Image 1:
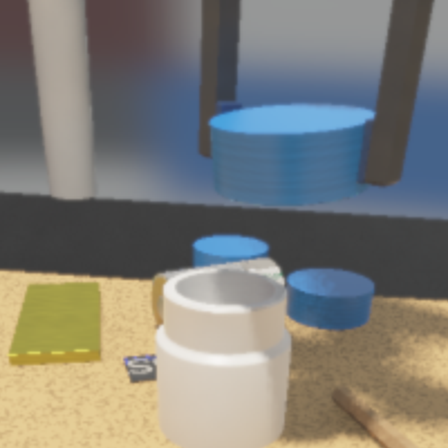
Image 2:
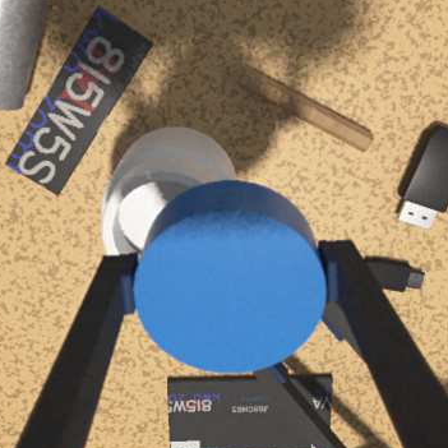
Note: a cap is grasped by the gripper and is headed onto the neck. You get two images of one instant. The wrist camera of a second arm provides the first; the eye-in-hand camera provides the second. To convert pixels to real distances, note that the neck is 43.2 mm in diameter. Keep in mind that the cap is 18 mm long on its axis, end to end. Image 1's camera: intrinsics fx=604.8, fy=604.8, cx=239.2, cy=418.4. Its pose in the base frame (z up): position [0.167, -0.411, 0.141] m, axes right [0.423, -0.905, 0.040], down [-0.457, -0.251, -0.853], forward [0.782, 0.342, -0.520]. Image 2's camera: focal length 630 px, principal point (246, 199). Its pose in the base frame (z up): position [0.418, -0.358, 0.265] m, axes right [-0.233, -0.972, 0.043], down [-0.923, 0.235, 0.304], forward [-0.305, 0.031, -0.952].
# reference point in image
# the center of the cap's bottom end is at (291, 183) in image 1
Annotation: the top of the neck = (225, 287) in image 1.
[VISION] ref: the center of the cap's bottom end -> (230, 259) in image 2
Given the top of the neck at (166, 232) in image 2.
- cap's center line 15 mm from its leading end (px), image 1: (291, 130)
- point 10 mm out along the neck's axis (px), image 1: (226, 259)
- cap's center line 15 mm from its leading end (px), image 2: (230, 289)
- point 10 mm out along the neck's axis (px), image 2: (164, 243)
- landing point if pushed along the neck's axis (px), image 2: (228, 215)
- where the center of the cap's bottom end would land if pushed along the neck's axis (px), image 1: (282, 298)

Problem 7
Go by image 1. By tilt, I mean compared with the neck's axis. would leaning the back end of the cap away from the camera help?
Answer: yes

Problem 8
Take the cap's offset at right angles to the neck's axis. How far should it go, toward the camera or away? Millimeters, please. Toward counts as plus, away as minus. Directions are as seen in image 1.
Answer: -8 mm

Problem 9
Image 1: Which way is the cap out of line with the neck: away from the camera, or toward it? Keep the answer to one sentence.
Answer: It is out of line toward the camera.

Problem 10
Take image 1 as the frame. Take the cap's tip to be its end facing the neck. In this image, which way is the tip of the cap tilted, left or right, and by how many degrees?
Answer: Right, 4.9 degrees

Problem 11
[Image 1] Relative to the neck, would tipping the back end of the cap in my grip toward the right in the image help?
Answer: Yes

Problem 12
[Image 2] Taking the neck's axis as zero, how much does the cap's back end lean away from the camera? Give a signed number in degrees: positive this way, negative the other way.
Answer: +6.3
